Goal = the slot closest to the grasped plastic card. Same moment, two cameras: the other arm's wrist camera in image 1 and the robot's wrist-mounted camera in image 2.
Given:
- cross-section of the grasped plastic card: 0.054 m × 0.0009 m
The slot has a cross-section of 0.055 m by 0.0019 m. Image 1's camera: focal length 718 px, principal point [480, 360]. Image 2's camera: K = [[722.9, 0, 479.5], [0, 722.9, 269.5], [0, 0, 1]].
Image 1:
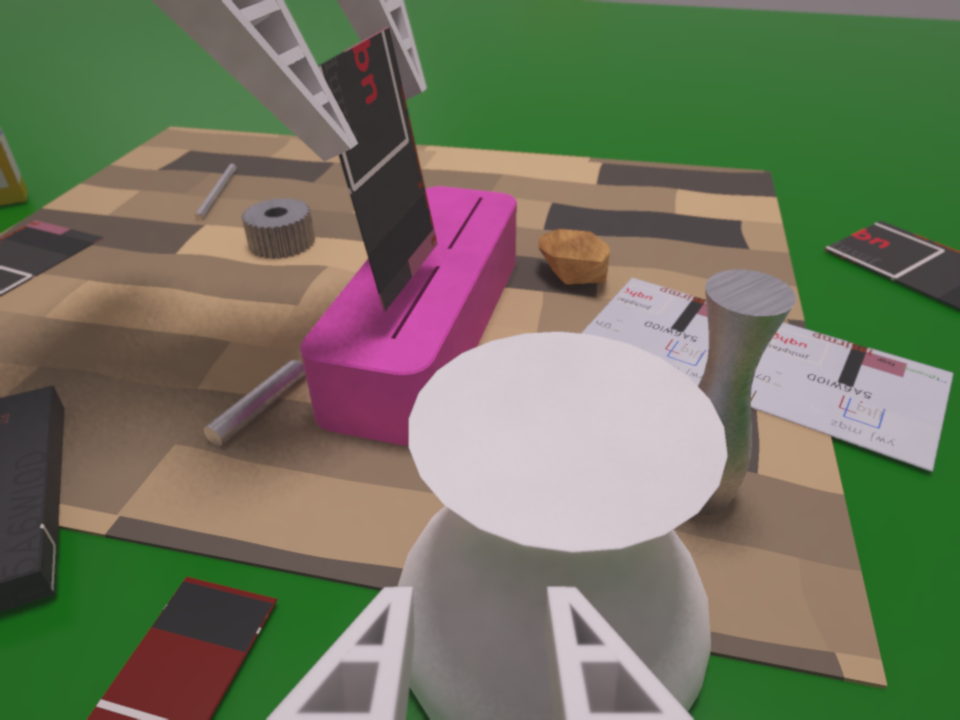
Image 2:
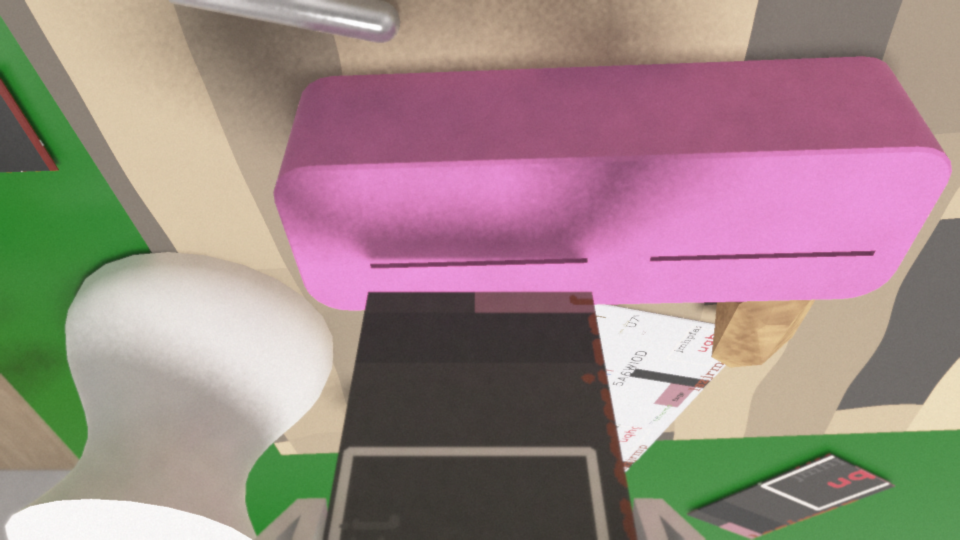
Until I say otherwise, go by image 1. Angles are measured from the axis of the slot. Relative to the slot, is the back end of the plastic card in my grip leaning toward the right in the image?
No

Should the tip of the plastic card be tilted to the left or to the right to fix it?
The tip should be tilted to the left.

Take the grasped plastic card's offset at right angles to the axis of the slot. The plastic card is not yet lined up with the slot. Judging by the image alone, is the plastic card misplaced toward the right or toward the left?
Toward the left

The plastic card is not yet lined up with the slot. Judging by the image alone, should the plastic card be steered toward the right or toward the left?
Toward the right

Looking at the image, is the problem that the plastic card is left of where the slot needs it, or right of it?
It's left of it.

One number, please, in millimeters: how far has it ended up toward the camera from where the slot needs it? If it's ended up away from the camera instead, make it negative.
-1.0 mm

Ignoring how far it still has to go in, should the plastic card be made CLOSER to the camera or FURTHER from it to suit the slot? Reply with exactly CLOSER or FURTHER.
CLOSER

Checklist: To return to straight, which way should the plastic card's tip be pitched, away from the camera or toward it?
The tip should be pitched 4° away from the camera.

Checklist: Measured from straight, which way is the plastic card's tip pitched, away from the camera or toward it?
The tip is pitched 4° toward the camera.

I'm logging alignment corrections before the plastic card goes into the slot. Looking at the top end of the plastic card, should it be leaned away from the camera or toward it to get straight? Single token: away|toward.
toward

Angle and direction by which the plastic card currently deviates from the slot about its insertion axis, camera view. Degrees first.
3° clockwise

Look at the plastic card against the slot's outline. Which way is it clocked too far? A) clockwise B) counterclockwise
A

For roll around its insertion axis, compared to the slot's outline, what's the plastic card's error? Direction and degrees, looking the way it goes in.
Clockwise 3°
